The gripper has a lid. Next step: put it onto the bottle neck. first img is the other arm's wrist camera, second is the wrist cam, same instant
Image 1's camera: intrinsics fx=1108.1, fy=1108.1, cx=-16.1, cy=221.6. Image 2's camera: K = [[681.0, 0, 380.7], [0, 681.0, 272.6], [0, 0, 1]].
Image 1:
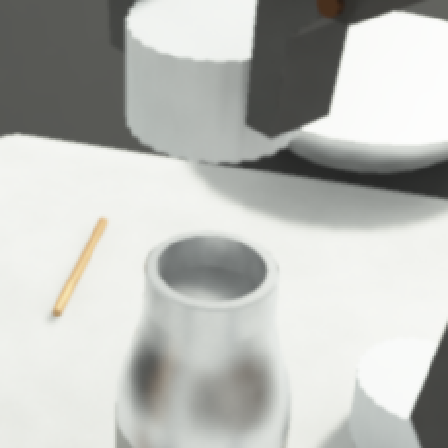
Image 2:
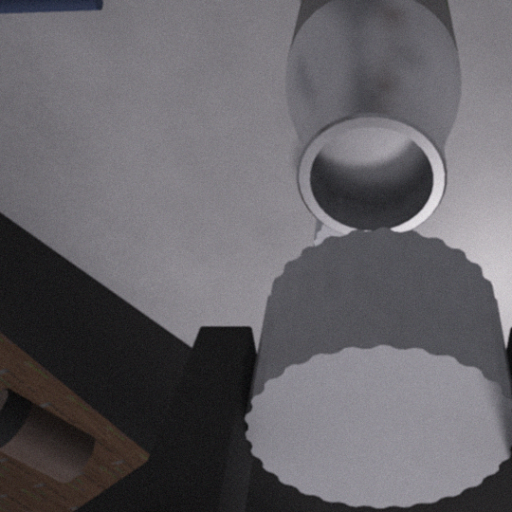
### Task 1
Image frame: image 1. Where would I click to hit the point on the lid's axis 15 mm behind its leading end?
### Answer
(216, 51)

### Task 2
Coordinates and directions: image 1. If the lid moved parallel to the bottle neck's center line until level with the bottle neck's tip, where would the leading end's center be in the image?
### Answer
(203, 263)

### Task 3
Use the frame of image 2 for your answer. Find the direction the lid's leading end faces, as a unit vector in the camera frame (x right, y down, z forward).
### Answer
[0.00, -0.66, 0.75]

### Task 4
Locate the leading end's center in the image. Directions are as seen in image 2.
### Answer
(382, 318)

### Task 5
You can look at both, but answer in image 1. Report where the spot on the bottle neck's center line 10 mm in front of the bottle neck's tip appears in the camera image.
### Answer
(213, 231)

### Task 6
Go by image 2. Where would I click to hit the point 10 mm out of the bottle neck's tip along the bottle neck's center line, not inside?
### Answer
(371, 212)

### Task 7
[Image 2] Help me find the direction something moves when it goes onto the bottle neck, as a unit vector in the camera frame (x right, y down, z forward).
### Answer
[0.00, -0.67, 0.74]

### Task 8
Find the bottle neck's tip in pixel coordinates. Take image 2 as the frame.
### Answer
(371, 182)

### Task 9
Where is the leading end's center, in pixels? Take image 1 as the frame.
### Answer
(212, 116)

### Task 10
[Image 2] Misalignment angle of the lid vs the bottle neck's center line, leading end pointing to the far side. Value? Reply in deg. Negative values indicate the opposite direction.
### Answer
0

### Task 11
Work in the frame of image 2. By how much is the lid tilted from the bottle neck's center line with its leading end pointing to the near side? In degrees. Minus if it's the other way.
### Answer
0

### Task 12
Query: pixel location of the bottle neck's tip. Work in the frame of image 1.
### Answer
(211, 267)

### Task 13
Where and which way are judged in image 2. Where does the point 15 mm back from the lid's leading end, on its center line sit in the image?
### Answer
(381, 394)

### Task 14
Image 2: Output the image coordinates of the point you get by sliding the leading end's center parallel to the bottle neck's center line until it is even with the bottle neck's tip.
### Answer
(381, 179)

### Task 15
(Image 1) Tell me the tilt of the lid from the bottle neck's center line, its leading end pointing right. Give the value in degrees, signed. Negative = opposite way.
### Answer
0
